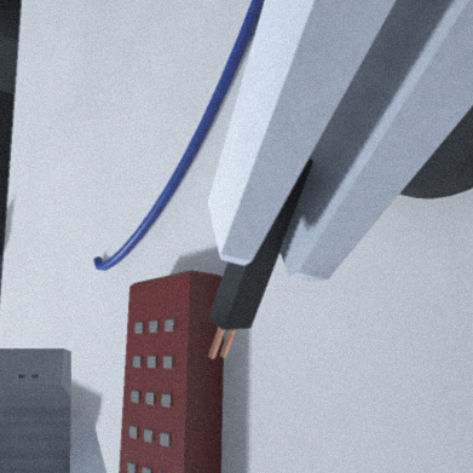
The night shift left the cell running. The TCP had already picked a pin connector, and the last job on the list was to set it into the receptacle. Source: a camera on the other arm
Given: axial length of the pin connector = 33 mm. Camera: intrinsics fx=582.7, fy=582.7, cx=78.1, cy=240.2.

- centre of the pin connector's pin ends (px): (217, 357)
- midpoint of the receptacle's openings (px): (28, 376)
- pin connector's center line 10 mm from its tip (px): (237, 301)
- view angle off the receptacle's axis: 60 deg
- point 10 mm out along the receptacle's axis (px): (26, 325)

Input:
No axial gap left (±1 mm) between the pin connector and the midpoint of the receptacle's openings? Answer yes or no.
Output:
no
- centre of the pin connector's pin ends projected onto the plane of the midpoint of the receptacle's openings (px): (213, 409)

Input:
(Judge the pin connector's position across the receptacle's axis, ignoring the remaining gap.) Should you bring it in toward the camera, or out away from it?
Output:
Out away from it

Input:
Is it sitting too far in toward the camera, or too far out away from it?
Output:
Too far in toward the camera

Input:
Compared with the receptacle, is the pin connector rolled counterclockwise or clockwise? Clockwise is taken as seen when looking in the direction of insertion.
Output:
counterclockwise

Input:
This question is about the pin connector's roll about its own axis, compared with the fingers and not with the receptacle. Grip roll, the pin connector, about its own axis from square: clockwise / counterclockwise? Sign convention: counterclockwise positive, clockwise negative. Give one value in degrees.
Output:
29

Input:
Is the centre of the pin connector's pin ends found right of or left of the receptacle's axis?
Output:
right

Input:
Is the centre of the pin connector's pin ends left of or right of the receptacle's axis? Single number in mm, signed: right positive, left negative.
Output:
31.8

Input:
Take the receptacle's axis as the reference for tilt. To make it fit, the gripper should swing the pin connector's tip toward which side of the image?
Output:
Right
